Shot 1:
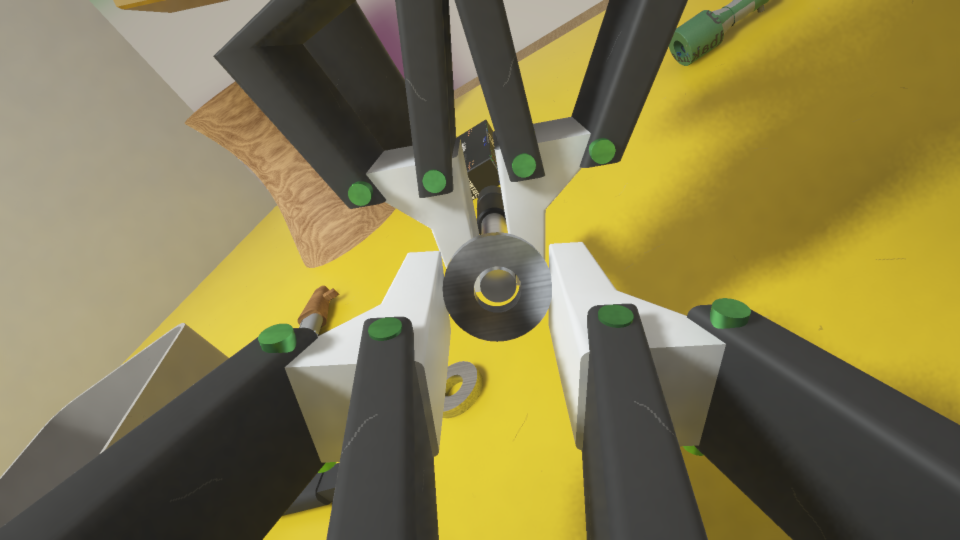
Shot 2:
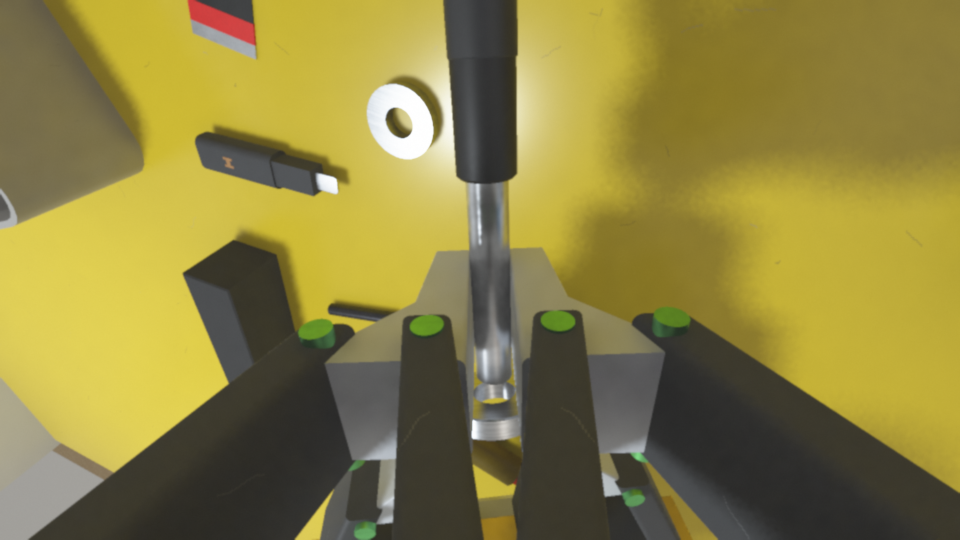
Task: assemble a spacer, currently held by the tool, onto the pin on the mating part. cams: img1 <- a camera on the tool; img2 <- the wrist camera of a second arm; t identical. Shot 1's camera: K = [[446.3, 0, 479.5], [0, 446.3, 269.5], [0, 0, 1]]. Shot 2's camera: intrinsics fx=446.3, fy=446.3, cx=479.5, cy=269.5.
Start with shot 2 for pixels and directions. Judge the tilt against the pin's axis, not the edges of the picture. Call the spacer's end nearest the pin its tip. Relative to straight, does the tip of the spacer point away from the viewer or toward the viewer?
away

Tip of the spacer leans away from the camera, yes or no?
Yes

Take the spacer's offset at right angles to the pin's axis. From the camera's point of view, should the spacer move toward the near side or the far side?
Toward the far side.

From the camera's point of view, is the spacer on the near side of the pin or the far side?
The near side.

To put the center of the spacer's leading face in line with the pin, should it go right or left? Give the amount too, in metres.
Right, 0.0001 m

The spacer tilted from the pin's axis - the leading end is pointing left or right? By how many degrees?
Left, 2.8°

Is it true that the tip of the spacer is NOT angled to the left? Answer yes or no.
no
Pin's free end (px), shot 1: (498, 286)
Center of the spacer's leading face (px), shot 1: (496, 284)
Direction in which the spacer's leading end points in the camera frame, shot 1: [-0.01, -0.22, 0.98]
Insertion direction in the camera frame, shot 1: [0.01, -0.39, 0.92]
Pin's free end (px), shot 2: (494, 373)
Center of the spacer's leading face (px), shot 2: (494, 391)
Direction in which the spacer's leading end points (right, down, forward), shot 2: [-0.09, -0.96, -0.26]
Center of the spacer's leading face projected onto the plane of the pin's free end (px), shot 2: (493, 379)
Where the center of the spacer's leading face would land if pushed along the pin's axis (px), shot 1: (496, 277)
